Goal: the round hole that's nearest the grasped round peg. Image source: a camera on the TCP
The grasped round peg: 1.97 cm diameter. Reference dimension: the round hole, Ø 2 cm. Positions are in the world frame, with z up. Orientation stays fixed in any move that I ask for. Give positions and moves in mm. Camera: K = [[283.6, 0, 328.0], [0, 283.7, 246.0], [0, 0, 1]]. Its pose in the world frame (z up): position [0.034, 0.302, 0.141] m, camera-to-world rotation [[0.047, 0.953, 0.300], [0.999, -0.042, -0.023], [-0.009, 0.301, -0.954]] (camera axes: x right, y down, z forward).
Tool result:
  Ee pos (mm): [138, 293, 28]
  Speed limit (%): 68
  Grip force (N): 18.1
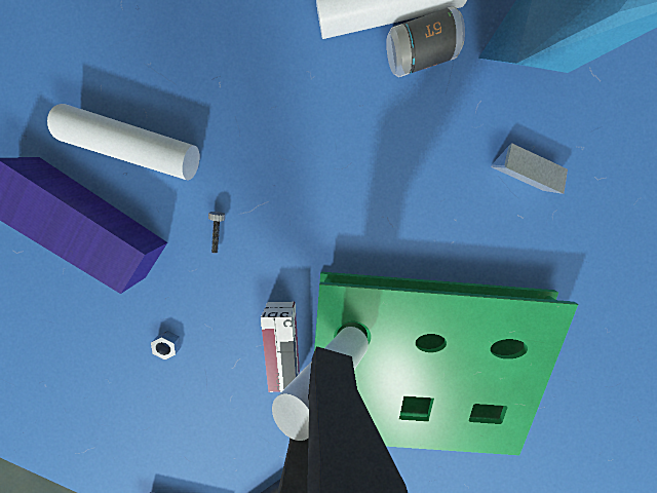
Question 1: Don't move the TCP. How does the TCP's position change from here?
[0, 0, 0]
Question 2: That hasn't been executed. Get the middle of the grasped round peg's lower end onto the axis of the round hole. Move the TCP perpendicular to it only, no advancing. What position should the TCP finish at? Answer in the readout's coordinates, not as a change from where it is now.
[139, 293, 28]
